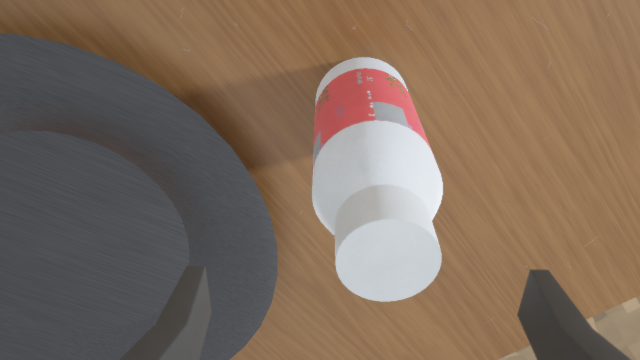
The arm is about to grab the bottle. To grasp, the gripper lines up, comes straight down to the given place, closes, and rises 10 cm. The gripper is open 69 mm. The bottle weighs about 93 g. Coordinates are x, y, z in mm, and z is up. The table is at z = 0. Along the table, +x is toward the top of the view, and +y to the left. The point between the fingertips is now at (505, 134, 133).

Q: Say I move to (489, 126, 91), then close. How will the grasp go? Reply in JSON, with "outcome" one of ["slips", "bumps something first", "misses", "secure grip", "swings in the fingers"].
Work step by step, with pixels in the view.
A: Open fingertips: (266, 233) and (491, 235)
Their height above the table: 91 mm
Way in: clear.
The fingers overlap it by 21 mm from their tips.
Width at the pads: 29 mm
Once gripped, the pads press on it about 25° from head-on.
Weight: about 93 g
Center of mass: (370, 153), 6 mm horizontally from the middle of where it's gripped
The pads can hold that.
Answer: {"outcome": "secure grip"}

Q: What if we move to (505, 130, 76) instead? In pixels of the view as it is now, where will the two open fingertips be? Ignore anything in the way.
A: (258, 163) and (476, 165)

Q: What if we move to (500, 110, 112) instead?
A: (317, 246) and (583, 248)
